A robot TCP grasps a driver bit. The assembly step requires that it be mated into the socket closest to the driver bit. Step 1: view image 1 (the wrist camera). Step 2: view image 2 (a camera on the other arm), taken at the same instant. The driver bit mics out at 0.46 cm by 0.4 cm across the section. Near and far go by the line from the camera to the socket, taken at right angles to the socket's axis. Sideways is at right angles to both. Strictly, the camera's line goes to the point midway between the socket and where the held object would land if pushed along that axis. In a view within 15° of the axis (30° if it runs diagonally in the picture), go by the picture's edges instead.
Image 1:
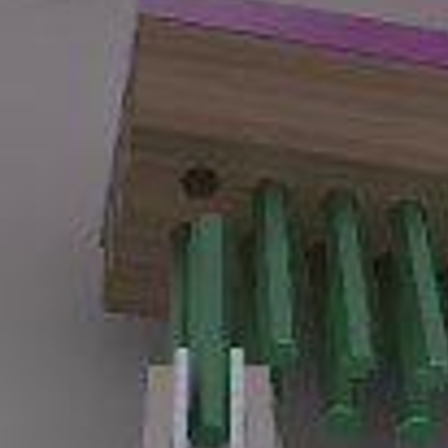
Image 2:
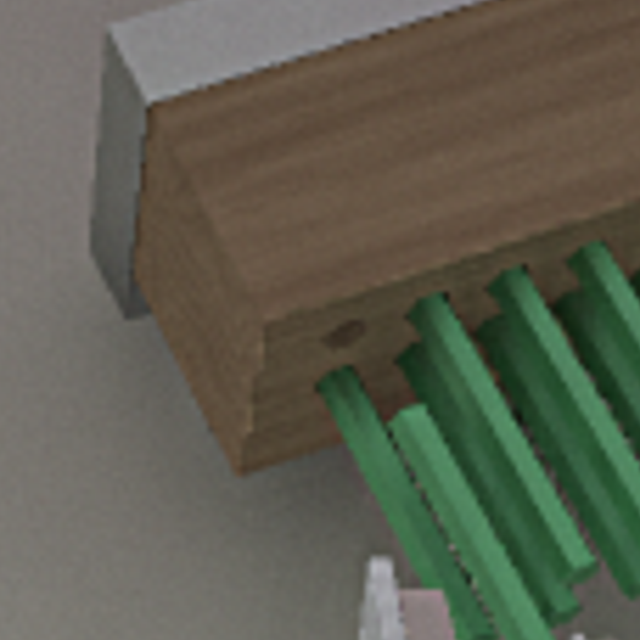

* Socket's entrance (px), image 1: [200, 183]
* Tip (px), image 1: [209, 226]
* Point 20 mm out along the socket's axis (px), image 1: [199, 274]
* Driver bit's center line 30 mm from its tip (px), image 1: [209, 383]
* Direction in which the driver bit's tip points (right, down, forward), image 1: [0.00, -0.63, 0.78]
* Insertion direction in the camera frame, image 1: [0.00, -0.63, 0.78]
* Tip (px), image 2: [407, 416]
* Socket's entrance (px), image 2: [346, 334]
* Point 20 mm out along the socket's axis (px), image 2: [434, 493]
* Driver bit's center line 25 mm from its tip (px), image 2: [523, 625]
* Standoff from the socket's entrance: 12 mm
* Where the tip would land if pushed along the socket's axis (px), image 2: [356, 323]
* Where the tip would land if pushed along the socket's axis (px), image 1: [209, 175]

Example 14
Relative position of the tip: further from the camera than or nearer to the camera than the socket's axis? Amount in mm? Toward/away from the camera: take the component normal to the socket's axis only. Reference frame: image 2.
Nearer, 1 mm

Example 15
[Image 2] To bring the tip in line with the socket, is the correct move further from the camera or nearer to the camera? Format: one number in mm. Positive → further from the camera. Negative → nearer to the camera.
1

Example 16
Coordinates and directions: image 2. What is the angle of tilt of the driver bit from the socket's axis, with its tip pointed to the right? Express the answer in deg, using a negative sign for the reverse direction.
0

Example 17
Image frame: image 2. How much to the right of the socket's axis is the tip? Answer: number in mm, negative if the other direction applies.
1

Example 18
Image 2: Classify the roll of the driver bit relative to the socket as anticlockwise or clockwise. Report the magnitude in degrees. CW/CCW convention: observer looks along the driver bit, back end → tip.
Hard to tell from this view: probably between 25° clockwise and 8° anticlockwise. A closer look or another angle would help.

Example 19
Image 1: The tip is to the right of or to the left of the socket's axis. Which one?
Right

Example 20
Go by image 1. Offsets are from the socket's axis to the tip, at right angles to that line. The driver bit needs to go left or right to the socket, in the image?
Left
